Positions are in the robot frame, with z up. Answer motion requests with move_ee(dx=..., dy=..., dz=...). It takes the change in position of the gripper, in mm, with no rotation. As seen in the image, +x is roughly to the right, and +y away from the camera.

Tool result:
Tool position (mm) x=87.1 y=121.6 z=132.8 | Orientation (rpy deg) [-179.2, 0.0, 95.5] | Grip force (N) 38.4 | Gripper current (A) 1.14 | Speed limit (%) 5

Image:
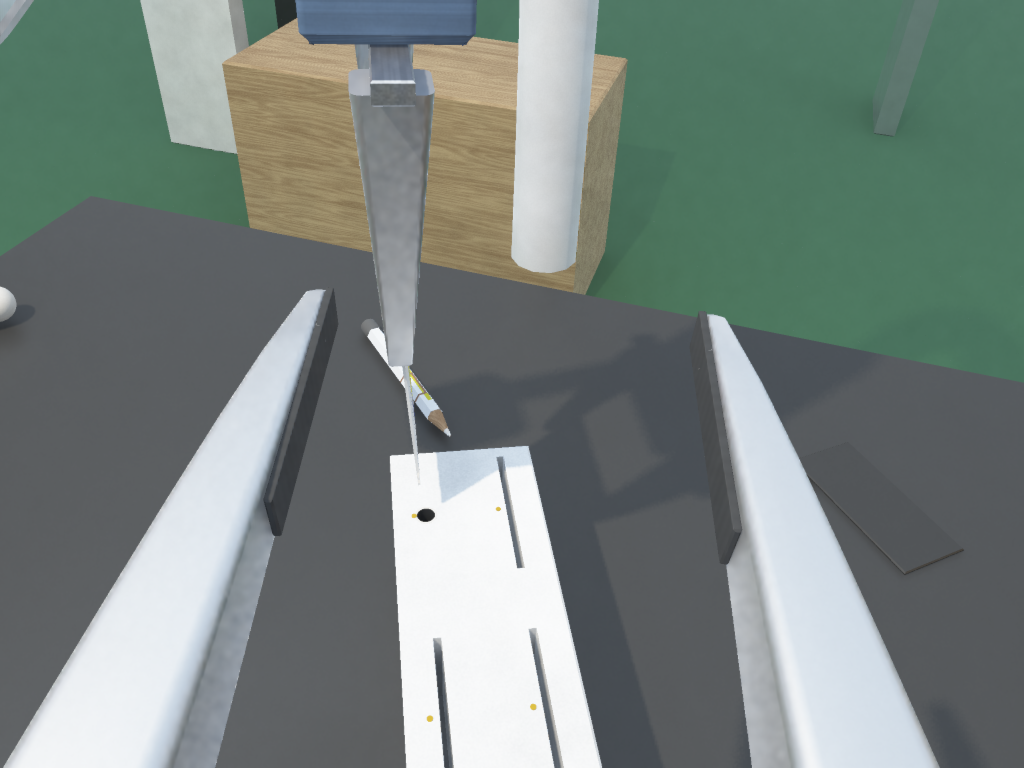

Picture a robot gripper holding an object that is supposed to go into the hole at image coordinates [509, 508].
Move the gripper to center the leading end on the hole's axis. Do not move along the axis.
move_ee(dx=35.5, dy=-24.1, dz=0.0)

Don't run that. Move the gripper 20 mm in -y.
move_ee(dx=0.0, dy=-20.0, dz=0.0)
